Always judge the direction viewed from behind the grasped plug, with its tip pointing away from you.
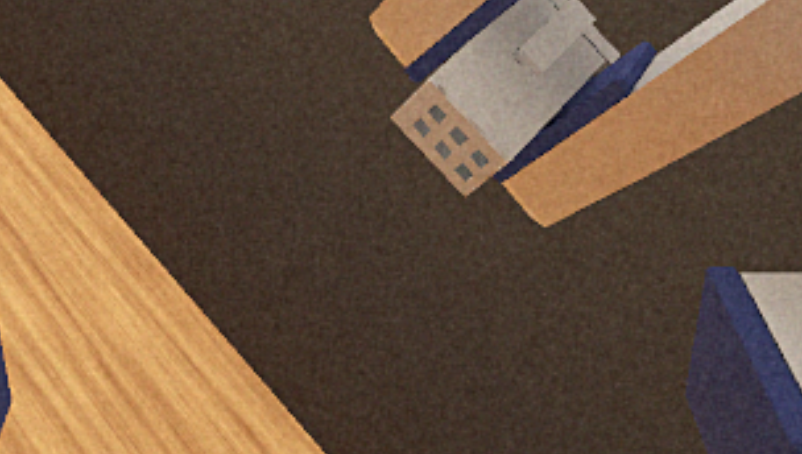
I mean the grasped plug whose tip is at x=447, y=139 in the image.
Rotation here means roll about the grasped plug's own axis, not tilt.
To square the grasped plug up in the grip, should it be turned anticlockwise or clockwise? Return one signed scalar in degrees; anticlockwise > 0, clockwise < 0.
5
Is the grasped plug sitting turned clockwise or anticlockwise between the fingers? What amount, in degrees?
5 deg clockwise
